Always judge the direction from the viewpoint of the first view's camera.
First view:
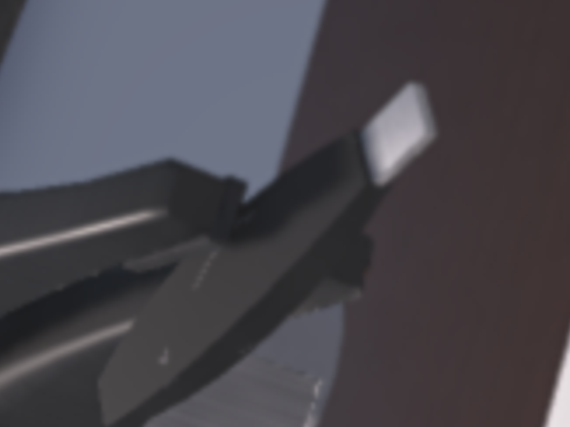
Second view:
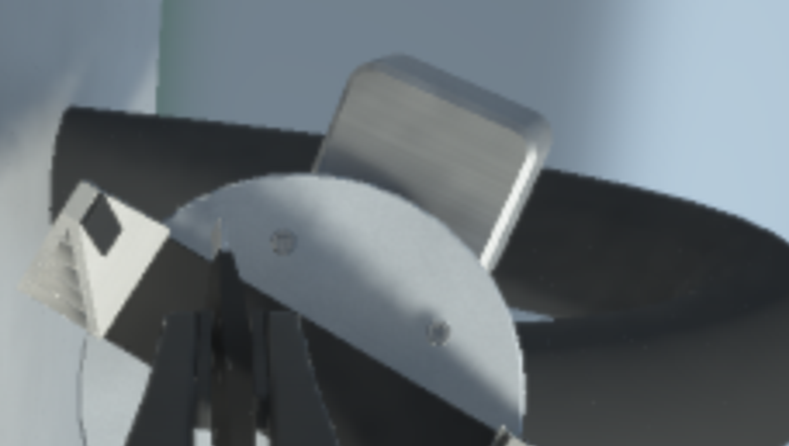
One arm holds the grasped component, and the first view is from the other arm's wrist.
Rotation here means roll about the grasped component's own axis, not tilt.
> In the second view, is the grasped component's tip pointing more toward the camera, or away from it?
away
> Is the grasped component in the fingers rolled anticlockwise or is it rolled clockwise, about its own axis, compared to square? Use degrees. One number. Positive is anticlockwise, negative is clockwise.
18
